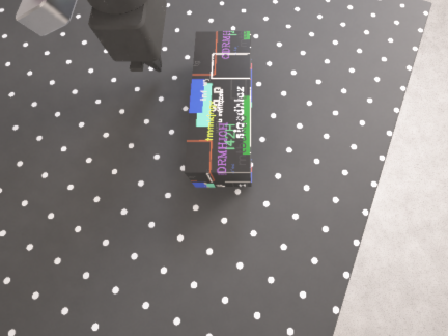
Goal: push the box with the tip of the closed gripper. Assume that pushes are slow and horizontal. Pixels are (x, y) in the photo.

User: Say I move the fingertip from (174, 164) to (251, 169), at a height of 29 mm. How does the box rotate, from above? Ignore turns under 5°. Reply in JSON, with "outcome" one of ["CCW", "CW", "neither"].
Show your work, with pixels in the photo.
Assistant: In the photo, it goes mostly right.
The center of mass is at (223, 107).
The push's line passes below the center of mass.
Pushing right, below the center of mass, turns it counterclockwise.
Answer: {"outcome": "CCW"}
